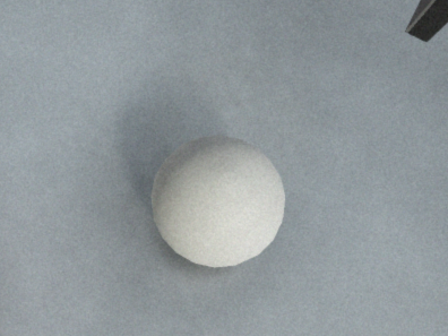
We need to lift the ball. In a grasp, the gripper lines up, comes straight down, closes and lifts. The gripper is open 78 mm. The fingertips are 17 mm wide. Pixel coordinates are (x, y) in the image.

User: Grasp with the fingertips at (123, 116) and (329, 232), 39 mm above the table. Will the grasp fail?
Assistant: Yes
